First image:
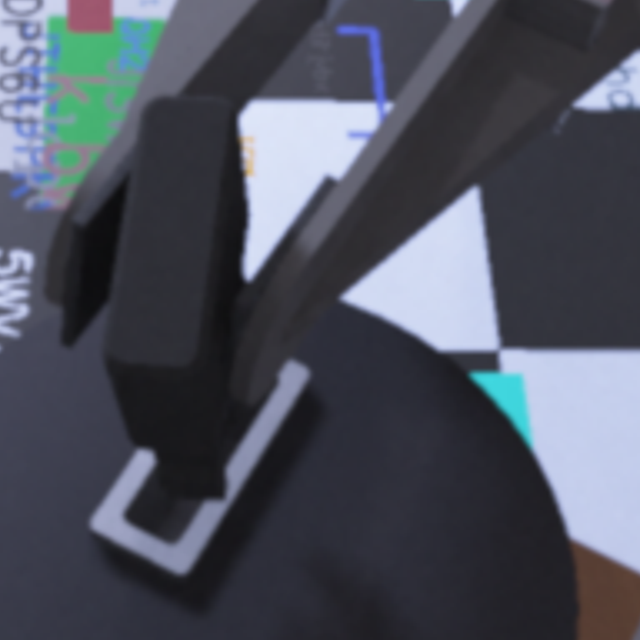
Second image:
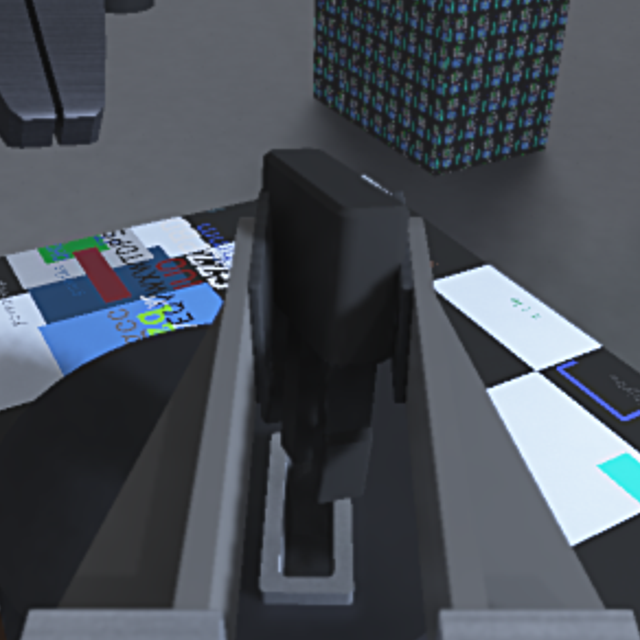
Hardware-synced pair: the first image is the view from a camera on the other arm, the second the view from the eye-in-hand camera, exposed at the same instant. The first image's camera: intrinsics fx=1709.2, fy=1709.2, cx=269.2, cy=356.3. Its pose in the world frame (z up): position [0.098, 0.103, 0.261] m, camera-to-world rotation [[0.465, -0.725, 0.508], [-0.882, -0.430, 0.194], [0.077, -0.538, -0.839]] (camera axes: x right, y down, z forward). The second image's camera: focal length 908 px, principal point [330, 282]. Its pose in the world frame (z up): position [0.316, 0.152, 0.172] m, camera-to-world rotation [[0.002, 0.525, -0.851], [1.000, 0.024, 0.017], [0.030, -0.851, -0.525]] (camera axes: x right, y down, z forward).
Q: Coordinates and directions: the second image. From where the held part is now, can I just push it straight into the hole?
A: Not yet. Swing the held part's tail end 3° to the left and 10° toward the viewer, pivoting on its tip. Twist it 22° clockwise, as seen from its tail end. Then slide it straight in.
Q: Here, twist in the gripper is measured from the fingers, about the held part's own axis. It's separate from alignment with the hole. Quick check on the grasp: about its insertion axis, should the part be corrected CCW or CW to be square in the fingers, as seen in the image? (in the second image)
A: CW
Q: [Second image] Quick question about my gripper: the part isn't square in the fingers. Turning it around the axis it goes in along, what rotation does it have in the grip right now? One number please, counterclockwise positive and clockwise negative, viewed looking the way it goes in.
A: 22°
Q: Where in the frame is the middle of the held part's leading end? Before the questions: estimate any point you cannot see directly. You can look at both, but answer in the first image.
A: [208, 402]
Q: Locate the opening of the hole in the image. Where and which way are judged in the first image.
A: [203, 445]
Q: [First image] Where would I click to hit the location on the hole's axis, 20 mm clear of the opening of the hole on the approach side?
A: [210, 367]
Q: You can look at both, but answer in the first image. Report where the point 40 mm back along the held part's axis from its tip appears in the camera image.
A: [178, 258]
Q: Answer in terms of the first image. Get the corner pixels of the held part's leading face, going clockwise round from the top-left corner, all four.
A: [191, 307], [250, 312], [226, 502], [164, 497]
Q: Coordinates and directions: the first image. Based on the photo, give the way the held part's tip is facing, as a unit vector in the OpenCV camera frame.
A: [0.05, 0.42, 0.91]
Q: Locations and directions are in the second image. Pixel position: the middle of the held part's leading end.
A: [308, 452]
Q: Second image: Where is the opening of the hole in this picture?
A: [308, 505]
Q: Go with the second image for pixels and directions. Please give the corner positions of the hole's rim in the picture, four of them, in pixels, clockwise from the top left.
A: [286, 443], [334, 444], [334, 578], [278, 577]
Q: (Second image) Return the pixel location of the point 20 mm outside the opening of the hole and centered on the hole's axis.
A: [310, 414]
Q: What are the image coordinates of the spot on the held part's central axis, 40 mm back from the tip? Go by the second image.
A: [327, 221]
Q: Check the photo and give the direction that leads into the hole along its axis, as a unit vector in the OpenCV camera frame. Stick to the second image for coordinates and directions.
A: [-0.03, 0.85, 0.52]
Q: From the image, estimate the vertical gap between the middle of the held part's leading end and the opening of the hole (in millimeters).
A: 12 mm
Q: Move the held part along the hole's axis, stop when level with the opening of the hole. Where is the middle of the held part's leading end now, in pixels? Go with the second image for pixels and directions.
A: [307, 504]
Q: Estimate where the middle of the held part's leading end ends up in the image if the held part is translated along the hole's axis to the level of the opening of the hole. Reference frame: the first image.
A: [204, 447]
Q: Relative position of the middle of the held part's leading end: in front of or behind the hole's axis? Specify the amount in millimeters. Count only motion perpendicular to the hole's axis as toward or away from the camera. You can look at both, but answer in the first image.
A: 0 mm
